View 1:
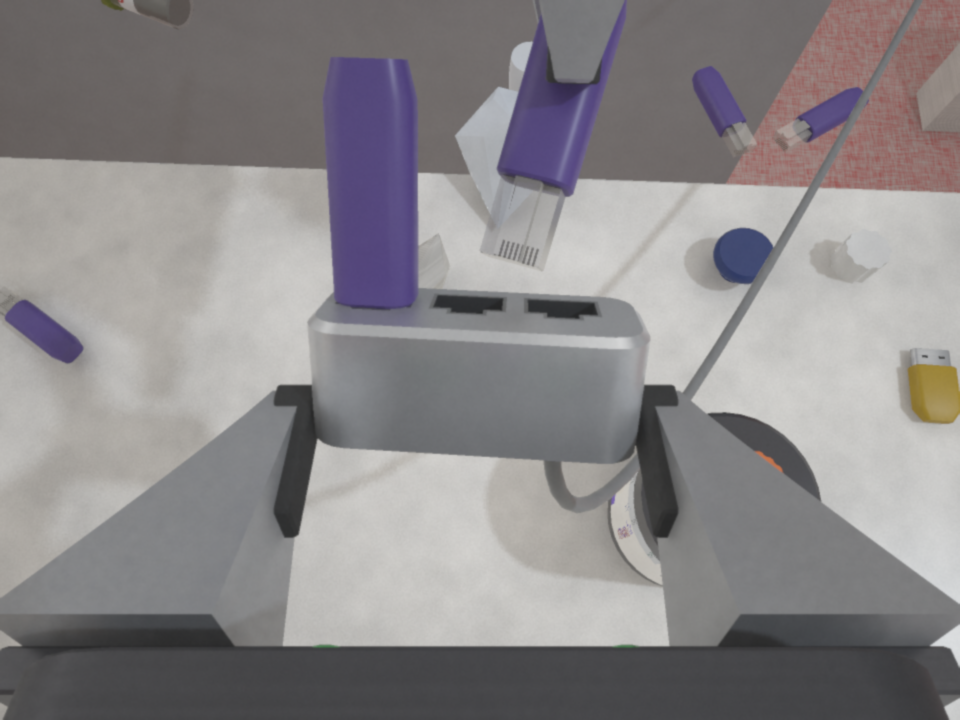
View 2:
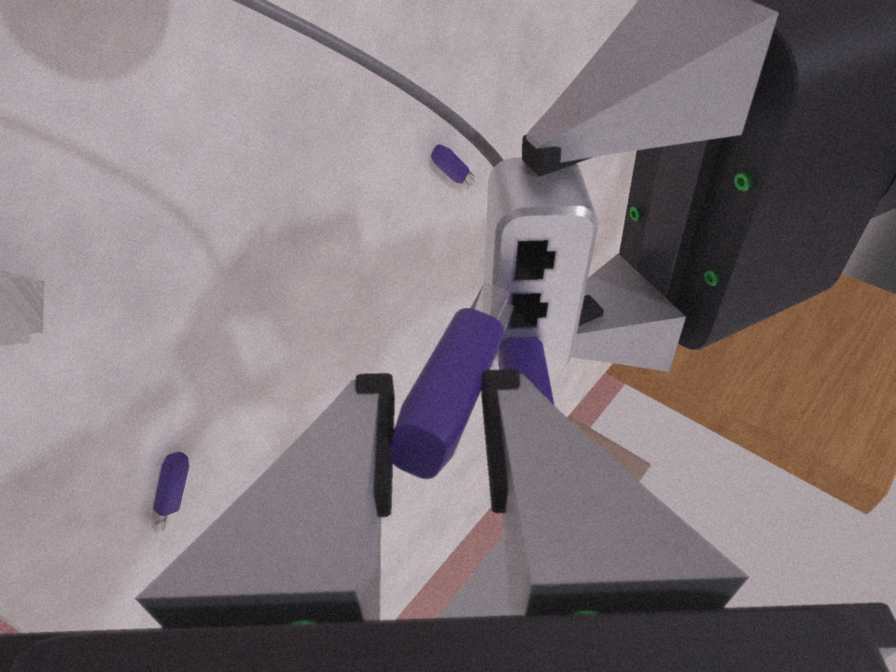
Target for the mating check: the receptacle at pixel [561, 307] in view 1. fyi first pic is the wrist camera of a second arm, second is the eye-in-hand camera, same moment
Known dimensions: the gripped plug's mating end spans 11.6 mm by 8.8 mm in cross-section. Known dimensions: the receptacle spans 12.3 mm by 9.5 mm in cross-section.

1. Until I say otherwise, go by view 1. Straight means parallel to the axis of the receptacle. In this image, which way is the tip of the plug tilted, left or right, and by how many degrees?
Left, 12.7 degrees
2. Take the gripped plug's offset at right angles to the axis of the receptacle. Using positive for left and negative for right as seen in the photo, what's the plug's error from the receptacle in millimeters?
+10 mm
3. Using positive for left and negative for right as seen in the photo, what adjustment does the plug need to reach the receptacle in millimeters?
-10 mm
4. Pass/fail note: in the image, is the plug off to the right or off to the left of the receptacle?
Off to the left
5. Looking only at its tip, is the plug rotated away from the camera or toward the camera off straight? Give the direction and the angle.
Toward the camera, 19.7°
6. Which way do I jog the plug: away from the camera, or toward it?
toward
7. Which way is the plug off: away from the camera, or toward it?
away
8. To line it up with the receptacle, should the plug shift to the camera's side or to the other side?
the camera's side
